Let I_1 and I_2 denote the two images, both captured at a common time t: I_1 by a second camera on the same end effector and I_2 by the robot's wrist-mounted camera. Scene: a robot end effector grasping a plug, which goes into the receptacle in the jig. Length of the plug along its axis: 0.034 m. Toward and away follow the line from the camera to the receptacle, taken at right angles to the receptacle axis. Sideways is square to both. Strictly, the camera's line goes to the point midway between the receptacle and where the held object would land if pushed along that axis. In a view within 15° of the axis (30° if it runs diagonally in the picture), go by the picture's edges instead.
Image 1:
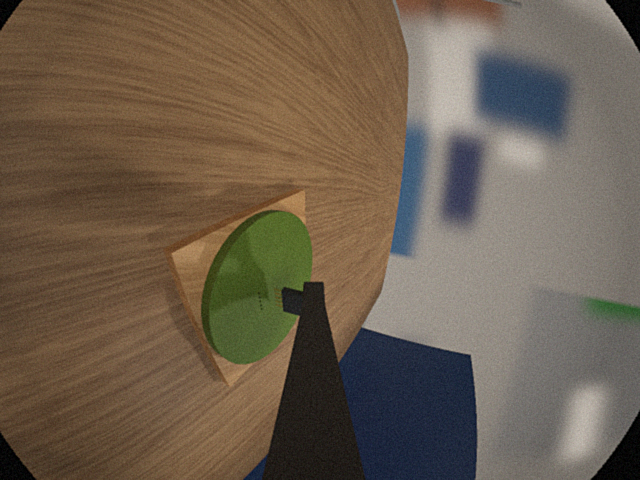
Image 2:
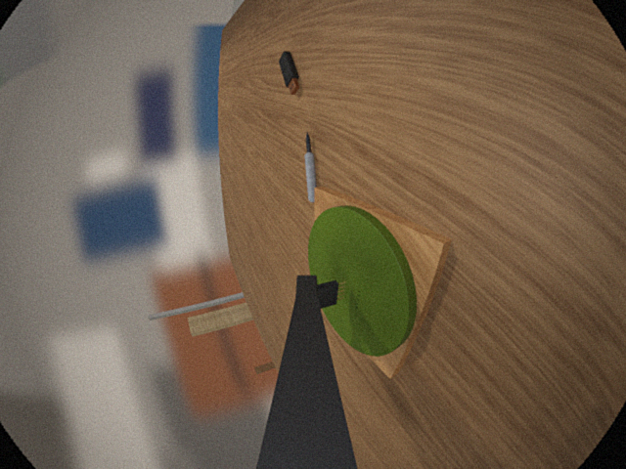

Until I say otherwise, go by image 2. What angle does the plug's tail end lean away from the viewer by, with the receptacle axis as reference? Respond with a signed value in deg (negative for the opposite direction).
6
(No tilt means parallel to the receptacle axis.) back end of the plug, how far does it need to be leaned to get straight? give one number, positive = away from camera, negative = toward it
-6°
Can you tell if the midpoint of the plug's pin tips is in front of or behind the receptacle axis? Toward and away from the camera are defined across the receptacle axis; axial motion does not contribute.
behind
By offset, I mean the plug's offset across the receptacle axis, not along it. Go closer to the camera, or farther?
Closer.
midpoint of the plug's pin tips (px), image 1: [275, 297]
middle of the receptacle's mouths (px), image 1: [260, 301]
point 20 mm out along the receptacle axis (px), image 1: [285, 312]
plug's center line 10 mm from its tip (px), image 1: [288, 300]
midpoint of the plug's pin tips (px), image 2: [344, 290]
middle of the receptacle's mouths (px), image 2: [357, 299]
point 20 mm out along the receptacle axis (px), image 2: [333, 310]
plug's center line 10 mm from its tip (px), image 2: [331, 293]
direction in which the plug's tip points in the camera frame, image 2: [0.94, -0.14, 0.31]
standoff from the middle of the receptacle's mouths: 3.7 mm
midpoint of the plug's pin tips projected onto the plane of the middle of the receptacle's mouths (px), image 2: [348, 288]
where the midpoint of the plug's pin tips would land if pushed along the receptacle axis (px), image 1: [270, 295]
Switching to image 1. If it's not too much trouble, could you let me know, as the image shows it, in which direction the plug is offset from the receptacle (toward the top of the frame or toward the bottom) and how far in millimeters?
Toward the top of the frame, 6.4 mm
